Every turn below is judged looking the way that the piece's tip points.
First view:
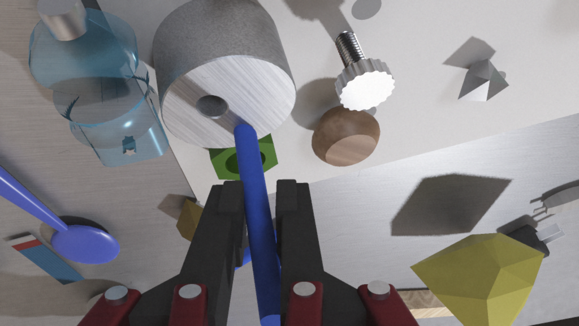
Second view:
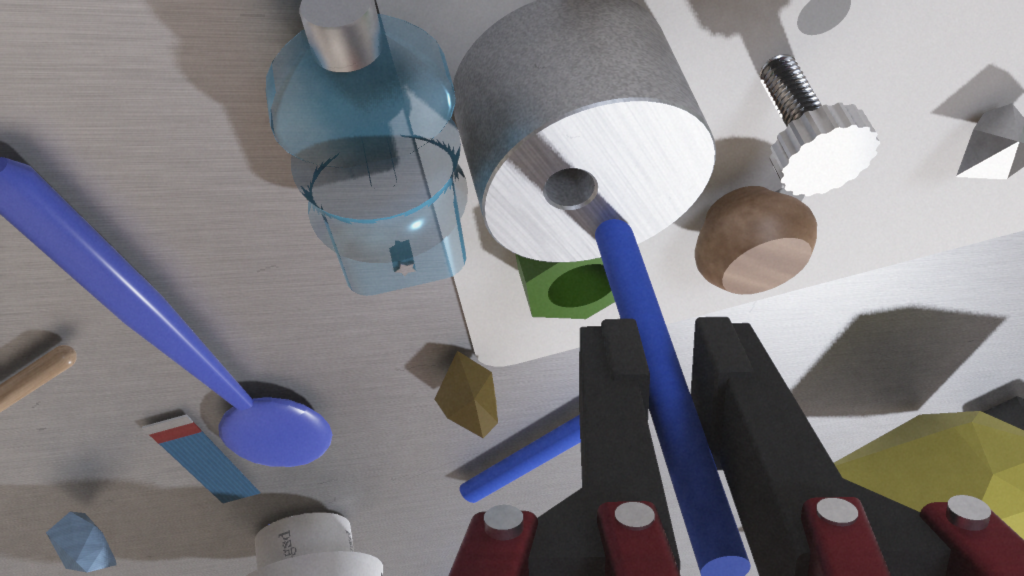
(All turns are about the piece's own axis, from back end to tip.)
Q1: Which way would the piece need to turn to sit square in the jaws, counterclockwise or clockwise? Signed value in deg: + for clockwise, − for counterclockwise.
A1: +25.3
